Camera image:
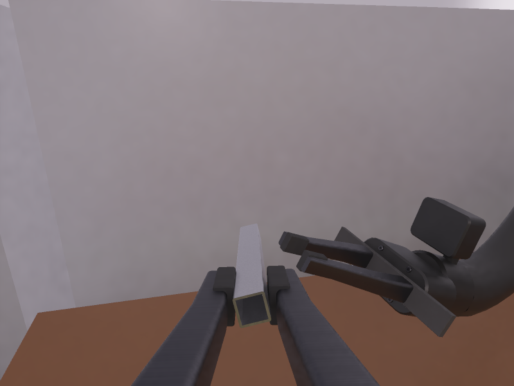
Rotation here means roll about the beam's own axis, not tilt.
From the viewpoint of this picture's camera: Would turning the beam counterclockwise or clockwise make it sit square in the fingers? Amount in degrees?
clockwise, 13°
